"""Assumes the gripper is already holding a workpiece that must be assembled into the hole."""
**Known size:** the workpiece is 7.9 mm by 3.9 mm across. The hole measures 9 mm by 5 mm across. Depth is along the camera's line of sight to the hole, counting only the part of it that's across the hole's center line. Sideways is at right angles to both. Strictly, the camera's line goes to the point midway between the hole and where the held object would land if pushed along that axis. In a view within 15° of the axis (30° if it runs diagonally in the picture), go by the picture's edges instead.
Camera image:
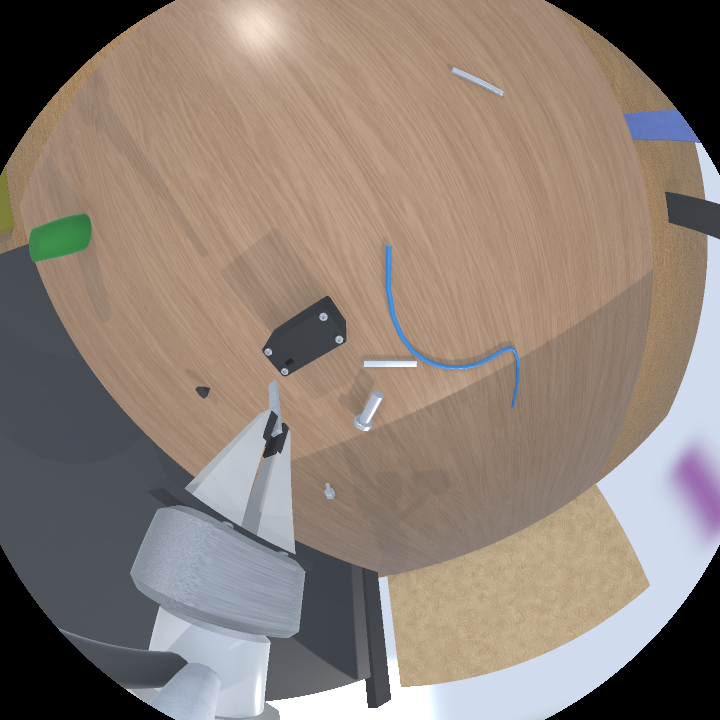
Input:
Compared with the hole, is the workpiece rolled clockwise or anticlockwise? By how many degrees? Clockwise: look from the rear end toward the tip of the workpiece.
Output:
Unclear from this view: probably between 6° clockwise and 26° anticlockwise. I'd look again from closer, or from another side.
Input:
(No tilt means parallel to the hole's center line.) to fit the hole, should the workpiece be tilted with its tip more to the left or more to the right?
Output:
right
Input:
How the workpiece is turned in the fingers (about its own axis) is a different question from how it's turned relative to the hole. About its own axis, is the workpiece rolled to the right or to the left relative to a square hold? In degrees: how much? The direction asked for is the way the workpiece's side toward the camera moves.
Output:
Can't tell exactly from this view: somewhere between 12° left and 21° right. I'd look again from closer, or from another side.
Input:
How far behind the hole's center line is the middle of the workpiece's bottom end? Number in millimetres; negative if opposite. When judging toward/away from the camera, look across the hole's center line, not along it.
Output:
10.2
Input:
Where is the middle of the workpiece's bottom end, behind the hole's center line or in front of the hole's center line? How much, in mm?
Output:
10.2 mm behind
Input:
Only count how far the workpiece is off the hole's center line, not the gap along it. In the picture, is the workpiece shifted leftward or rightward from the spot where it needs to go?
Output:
It's shifted leftward.
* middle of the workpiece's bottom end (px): (273, 383)
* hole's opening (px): (289, 362)
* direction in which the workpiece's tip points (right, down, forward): [-0.31, -0.48, 0.82]
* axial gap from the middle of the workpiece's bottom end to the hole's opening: 25.3 mm
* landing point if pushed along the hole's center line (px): (279, 368)
